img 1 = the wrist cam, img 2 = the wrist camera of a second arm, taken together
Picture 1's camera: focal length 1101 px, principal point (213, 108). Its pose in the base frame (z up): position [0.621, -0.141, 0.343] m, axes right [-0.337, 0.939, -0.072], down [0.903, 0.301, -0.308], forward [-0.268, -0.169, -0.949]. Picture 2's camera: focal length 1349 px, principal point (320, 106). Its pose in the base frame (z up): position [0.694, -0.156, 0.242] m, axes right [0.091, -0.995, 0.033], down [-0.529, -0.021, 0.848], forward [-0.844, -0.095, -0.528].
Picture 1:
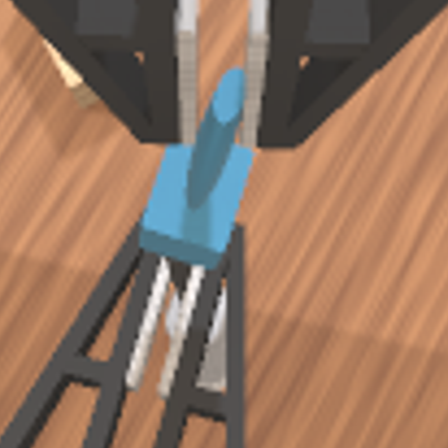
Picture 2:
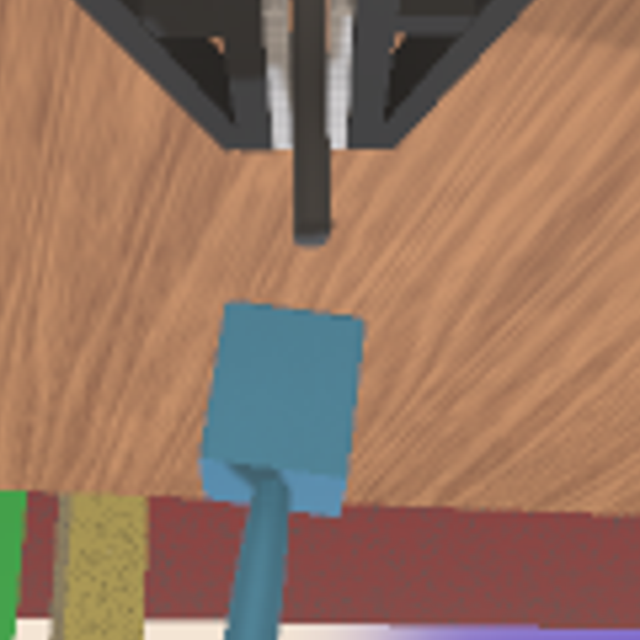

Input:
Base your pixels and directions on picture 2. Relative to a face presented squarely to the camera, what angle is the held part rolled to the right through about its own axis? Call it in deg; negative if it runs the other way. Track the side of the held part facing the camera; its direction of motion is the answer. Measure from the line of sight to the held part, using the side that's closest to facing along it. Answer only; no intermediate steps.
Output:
-2
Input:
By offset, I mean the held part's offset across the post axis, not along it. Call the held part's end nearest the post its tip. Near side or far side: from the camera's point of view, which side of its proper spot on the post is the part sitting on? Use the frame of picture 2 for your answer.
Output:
Far side
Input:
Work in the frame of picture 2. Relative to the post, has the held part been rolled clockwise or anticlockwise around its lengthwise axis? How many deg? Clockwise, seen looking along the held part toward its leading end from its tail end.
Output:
anticlockwise, 4°
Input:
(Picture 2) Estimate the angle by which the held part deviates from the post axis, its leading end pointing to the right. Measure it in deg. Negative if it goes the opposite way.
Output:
+9
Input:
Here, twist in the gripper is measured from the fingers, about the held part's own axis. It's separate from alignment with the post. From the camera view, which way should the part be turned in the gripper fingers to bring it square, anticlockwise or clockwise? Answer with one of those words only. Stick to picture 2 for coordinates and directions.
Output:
anticlockwise
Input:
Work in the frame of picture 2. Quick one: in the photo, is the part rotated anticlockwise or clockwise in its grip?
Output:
It's rotated clockwise in its grip.
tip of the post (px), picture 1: (177, 243)
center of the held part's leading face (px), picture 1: (190, 211)
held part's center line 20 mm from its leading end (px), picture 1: (204, 169)
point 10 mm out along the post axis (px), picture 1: (172, 222)
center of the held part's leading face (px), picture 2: (294, 336)
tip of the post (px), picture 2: (312, 234)
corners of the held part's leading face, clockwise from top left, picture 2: (225, 297), (367, 316), (356, 371), (229, 353)
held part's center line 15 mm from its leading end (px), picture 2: (266, 532)
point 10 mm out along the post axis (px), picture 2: (315, 357)
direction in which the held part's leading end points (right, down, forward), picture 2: [0.13, -0.87, 0.47]
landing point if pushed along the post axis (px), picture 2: (293, 247)
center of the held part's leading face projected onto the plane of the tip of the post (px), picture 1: (194, 227)
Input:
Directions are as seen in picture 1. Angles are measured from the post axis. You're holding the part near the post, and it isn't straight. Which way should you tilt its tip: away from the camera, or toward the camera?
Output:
toward
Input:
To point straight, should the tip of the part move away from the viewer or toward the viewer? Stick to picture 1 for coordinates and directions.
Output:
toward
